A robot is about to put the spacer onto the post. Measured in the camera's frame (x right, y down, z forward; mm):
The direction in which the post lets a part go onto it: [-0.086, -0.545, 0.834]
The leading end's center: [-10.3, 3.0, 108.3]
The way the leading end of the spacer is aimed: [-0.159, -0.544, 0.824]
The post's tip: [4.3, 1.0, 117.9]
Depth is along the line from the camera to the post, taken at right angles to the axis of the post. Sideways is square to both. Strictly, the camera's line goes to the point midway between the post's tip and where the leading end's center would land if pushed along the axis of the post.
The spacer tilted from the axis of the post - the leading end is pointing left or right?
left
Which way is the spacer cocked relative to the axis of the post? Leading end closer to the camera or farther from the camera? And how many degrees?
1° closer
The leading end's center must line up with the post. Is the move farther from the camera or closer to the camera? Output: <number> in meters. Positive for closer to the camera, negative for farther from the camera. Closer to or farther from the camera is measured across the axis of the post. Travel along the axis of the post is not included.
-0.0048
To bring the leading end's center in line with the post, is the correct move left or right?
right
